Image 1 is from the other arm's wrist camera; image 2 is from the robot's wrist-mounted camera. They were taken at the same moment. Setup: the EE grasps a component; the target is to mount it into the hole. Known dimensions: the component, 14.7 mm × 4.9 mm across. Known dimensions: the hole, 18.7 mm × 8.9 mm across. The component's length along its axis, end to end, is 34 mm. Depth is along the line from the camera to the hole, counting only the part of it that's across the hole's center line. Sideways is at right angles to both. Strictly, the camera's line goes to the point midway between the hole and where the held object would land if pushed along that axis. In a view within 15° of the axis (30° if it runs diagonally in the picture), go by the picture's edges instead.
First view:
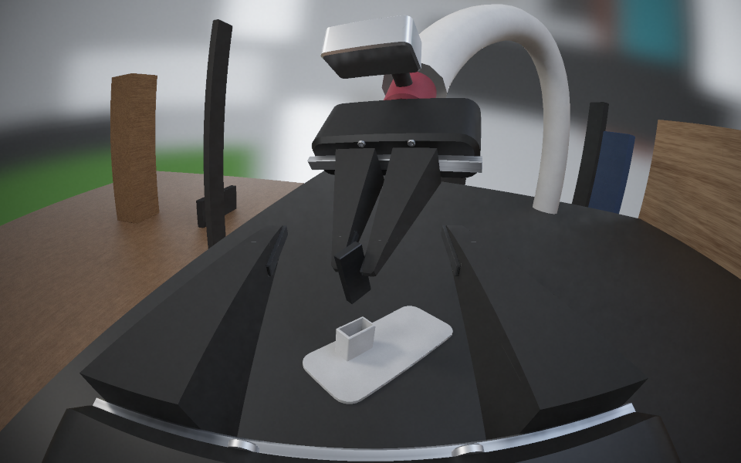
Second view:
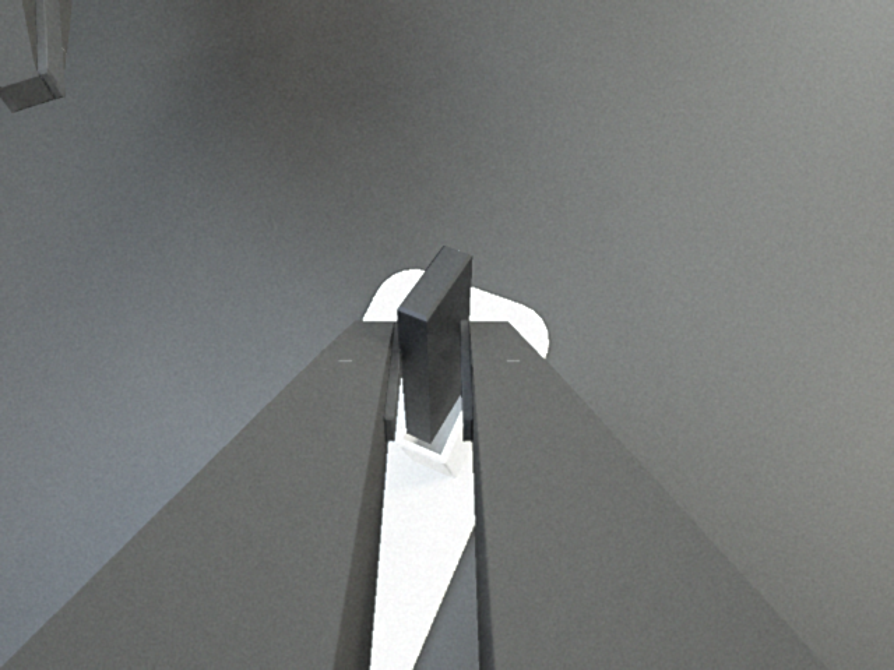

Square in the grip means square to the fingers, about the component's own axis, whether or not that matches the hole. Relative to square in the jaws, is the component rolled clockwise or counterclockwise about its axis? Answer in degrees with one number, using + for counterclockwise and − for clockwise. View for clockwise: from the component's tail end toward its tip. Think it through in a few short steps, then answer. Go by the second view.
Across its tip, its midline runs from (427, 404) to (447, 413)
Square in the fingers, that would run from (426, 409) to (448, 409)
So it's rolled about 27° clockwise
Answer: -27

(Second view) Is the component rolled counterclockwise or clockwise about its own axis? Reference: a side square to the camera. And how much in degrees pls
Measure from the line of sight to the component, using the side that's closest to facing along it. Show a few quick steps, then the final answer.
Across its tip, its midline runs from (427, 404) to (447, 413)
Square to the camera, that would run from (426, 409) to (448, 408)
So it's rolled about 28° clockwise
Answer: 28° clockwise

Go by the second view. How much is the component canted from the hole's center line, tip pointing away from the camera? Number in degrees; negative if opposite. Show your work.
Tip at (437, 409)
30 mm back along its center line: (435, 296)
If it were straight, that would be at (404, 354)
The difference has a component of 39.7 px away from the camera
At about 6.25 px/mm, that's 39.7 / 6.25 = 6.4 mm
Its tail end leans asin(6.4 / 30) = 12° that way, so its tip points towards the camera
Answer: -12

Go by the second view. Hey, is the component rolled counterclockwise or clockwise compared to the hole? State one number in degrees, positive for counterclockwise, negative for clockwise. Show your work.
Across its tip, its midline runs from (427, 404) to (447, 413)
Matched to the hole, that would run from (427, 405) to (447, 413)
So it's rolled about 1° clockwise
Answer: -1

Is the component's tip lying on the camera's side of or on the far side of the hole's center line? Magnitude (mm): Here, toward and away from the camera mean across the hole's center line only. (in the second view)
6.0 mm to the camera's side

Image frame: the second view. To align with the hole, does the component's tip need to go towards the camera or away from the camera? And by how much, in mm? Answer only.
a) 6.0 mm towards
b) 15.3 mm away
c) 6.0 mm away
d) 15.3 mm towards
c

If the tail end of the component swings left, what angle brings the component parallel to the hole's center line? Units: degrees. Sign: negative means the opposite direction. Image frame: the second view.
16
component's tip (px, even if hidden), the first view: (359, 295)
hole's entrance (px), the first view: (356, 326)
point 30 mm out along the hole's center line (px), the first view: (360, 282)
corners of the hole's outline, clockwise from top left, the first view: (339, 328), (362, 317), (373, 324), (349, 336)
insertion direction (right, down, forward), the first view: [-0.10, 0.93, 0.34]
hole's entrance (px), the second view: (440, 405)
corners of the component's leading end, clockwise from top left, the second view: (445, 377), (464, 385), (429, 442), (409, 433)
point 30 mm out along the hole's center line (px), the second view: (413, 358)
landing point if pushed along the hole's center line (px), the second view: (451, 432)
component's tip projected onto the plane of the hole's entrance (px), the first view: (356, 320)
